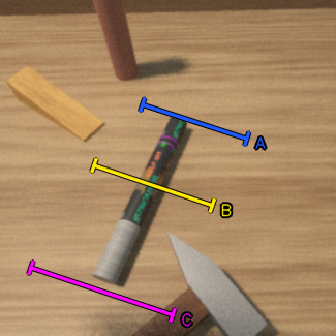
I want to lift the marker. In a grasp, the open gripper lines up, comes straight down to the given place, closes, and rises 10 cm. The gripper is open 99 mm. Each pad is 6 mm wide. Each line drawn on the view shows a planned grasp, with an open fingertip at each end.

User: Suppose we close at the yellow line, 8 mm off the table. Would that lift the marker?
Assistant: Yes.
